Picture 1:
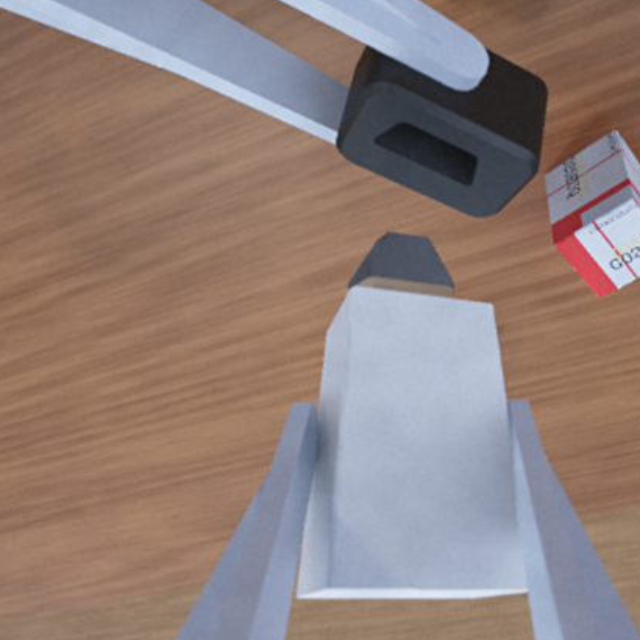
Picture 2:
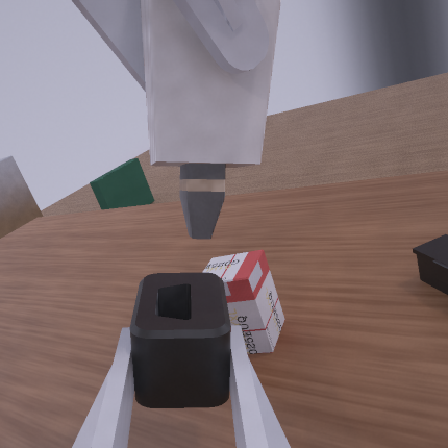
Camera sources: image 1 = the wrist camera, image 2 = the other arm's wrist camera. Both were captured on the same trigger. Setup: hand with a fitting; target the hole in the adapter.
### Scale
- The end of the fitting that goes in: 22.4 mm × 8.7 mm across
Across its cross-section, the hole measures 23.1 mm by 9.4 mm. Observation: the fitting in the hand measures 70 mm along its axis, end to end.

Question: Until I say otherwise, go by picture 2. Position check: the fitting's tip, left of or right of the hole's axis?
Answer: Right
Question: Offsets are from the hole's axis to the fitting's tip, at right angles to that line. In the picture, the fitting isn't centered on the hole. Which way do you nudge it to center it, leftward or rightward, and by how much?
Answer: Leftward, 7.0 mm
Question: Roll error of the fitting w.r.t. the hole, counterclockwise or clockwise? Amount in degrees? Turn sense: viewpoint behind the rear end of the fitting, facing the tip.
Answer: 6.7 degrees counterclockwise
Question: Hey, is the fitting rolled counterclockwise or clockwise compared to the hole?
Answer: Counterclockwise
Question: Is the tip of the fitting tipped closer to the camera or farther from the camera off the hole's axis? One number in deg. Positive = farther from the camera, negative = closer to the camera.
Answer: -11.9
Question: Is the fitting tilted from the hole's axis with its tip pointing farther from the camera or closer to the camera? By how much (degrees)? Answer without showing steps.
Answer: 11.9 degrees closer
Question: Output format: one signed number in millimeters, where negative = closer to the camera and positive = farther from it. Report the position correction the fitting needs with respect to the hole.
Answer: -0.6
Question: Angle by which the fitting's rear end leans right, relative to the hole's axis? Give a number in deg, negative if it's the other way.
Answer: 2.1
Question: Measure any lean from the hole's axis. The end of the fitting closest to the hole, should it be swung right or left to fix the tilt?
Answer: It should be swung right.
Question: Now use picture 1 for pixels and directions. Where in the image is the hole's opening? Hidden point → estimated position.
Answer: [431, 152]
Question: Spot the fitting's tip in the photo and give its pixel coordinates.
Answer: [406, 239]
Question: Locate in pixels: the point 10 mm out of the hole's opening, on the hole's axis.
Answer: [423, 190]
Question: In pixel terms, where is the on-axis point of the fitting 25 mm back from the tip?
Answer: [406, 354]
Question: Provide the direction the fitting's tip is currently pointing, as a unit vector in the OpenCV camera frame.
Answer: [-0.01, -0.95, 0.31]
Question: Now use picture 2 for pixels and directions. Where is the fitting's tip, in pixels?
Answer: [199, 236]
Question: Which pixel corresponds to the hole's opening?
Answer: [173, 300]
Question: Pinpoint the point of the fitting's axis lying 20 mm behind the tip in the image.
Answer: [200, 155]
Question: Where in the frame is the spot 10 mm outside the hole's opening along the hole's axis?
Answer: [172, 266]
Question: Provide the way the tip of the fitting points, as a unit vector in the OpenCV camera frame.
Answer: [-0.02, 0.97, 0.25]
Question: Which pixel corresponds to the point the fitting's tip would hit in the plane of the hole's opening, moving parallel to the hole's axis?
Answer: [199, 299]
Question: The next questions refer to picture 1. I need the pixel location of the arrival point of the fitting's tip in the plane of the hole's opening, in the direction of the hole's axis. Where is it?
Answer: [420, 173]
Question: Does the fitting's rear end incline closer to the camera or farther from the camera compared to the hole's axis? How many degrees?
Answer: 5.7 degrees farther
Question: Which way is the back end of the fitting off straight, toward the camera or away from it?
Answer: Away from the camera, by 5.7°.
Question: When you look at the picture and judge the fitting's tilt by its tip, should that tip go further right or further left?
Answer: The tip should go further right.
